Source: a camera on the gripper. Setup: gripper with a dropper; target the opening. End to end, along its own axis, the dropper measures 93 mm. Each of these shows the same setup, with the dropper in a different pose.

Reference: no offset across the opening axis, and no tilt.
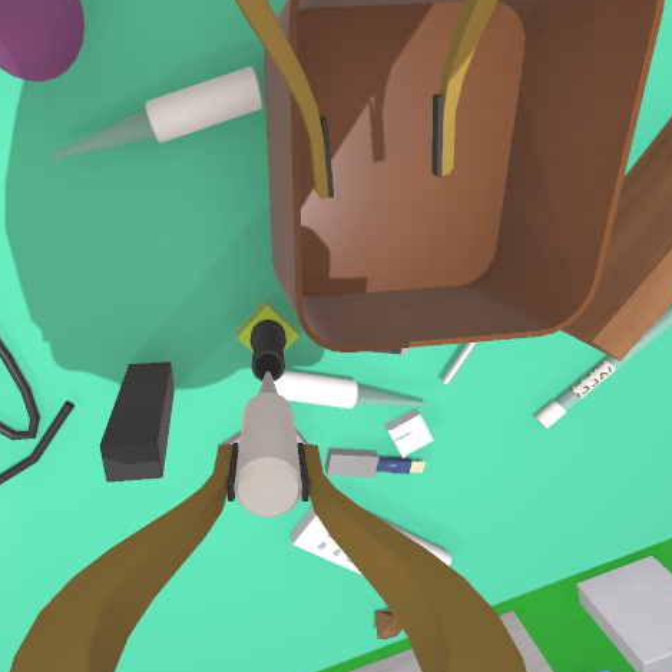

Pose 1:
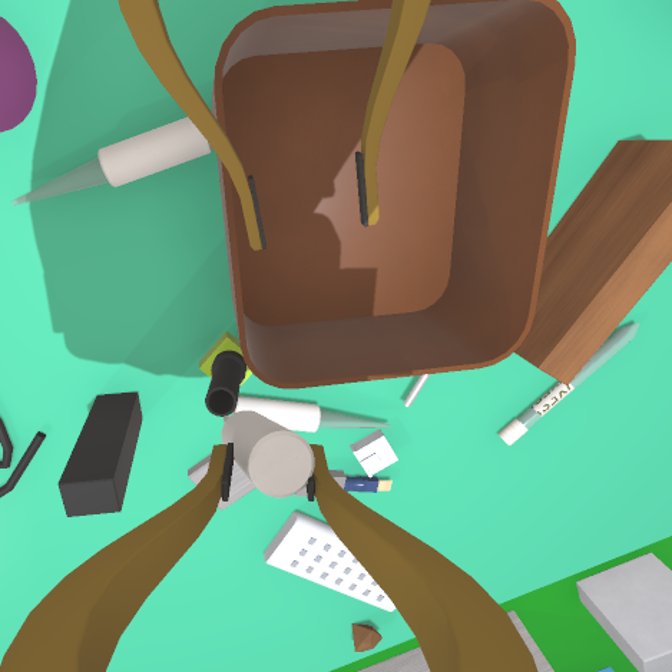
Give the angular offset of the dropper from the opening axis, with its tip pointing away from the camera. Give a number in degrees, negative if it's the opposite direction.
17
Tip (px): (225, 418)
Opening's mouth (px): (221, 402)

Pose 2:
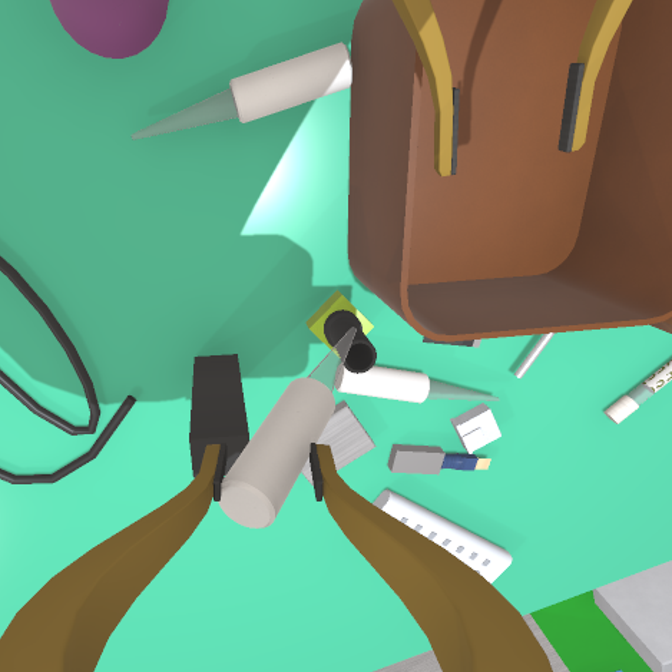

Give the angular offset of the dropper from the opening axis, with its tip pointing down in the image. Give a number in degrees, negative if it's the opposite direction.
-17
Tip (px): (353, 329)
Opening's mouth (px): (359, 357)

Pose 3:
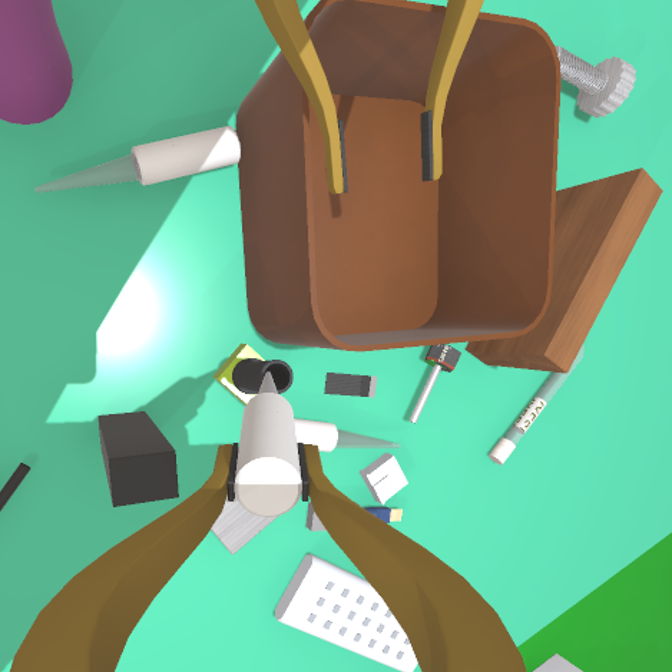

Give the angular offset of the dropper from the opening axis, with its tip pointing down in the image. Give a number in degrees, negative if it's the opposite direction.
-17
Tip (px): (268, 374)
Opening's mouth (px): (277, 377)
